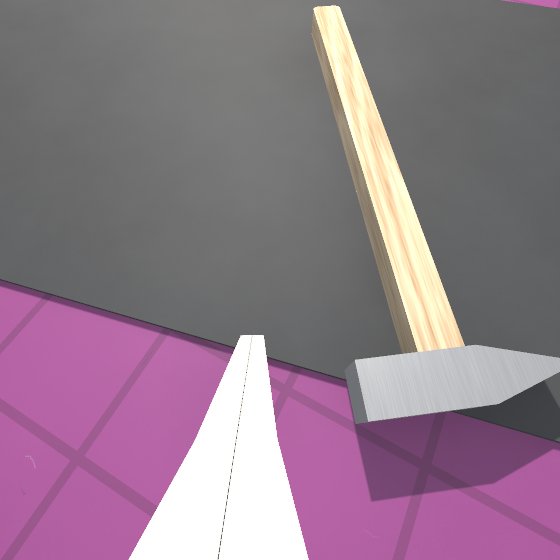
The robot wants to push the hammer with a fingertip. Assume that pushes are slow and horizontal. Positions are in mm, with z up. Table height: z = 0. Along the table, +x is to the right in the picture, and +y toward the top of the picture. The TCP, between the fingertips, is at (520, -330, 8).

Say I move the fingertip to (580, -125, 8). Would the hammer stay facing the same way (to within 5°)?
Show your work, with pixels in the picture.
The push goes from (253, 349) to (353, 44).
In the picture, it goes mostly up.
The center of mass is at (421, 327).
The push's line passes left of the center of mass.
Pushing up, left of the center of mass, turns it clockwise.
Answer: No

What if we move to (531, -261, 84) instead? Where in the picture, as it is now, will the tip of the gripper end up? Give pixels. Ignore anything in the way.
(282, 37)
